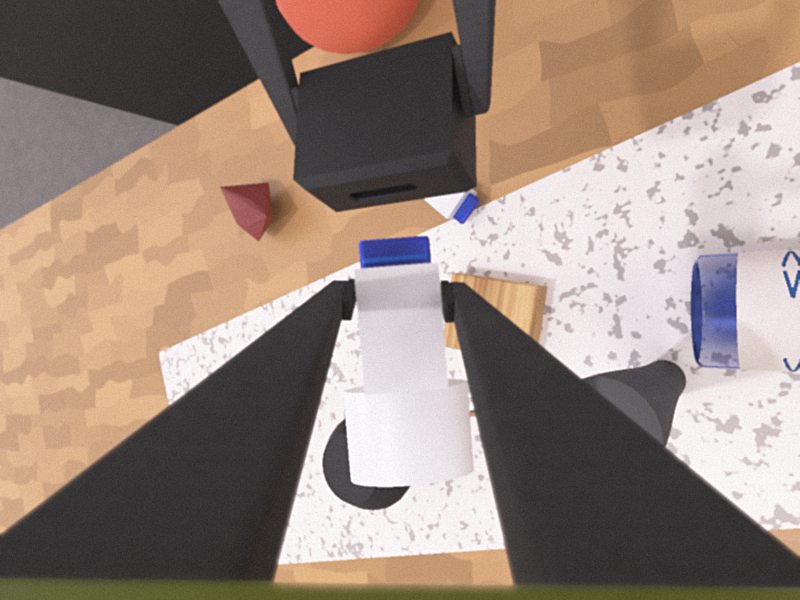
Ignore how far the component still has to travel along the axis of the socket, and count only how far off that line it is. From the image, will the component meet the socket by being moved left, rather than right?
Yes

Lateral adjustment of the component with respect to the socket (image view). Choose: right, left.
Left

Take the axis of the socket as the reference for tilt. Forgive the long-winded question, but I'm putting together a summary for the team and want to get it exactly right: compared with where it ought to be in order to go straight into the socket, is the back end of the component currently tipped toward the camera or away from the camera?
Away

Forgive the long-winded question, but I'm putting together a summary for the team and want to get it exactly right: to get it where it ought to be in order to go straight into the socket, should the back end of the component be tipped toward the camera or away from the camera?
Toward

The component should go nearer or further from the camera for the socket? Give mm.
Further, 3.0 mm.

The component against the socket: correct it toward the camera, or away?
away

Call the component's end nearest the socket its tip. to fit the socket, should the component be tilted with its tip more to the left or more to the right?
right

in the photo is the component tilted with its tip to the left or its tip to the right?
left

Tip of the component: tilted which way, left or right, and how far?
6° to the left
